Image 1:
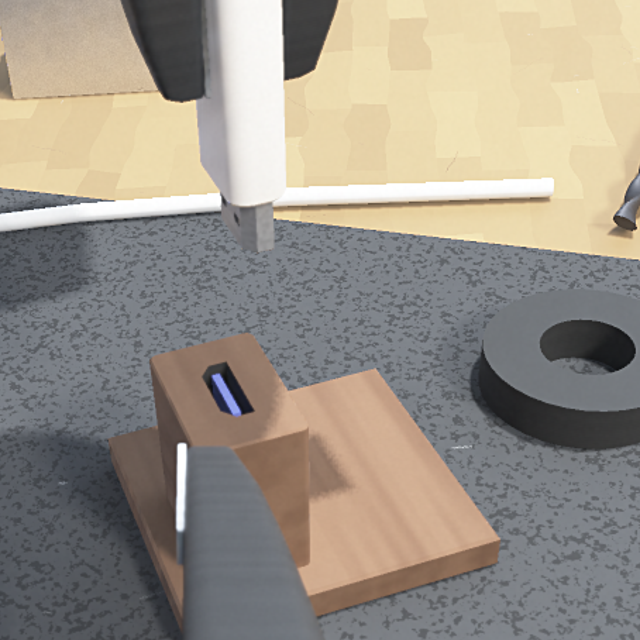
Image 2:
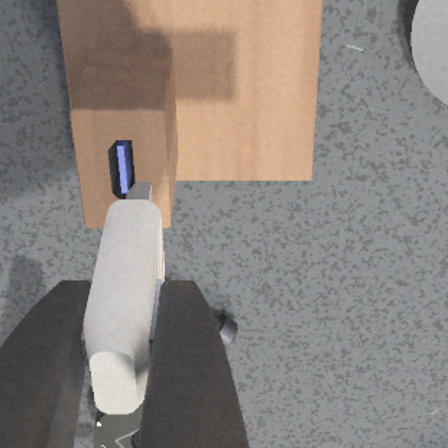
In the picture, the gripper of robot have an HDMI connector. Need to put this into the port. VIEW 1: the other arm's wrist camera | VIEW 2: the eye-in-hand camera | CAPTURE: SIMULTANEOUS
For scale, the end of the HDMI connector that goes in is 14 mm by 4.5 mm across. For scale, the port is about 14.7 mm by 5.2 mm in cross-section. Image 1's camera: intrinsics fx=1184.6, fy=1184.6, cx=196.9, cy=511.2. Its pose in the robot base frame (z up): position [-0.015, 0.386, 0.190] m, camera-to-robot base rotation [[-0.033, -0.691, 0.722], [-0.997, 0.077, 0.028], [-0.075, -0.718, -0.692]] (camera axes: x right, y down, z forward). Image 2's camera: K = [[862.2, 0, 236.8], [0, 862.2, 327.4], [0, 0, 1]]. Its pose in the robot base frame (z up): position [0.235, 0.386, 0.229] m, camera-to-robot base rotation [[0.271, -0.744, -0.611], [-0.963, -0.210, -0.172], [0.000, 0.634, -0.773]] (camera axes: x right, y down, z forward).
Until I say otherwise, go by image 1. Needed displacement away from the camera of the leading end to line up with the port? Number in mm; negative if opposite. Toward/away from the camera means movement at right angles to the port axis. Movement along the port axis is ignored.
-7.0
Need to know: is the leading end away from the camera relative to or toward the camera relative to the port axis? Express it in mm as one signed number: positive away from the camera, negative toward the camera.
7.0
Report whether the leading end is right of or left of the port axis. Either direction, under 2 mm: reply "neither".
Right
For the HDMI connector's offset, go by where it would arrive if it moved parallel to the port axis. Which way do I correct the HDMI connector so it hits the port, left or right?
left
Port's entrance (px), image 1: (225, 389)
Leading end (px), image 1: (245, 231)
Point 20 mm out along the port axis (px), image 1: (218, 288)
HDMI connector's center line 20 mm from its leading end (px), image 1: (238, 109)
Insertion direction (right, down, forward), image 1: [0.08, 0.72, 0.69]
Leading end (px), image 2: (141, 214)
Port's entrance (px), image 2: (122, 171)
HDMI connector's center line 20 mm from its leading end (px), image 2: (131, 279)
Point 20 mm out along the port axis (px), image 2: (111, 223)
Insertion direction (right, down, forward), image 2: [0.00, -0.63, 0.77]
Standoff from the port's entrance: 25.5 mm
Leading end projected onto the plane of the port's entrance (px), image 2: (152, 149)
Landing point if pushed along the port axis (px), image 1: (252, 362)
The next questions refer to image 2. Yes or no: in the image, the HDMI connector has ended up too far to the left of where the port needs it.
No
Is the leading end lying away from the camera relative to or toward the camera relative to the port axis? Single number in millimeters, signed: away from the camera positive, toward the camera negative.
-6.7
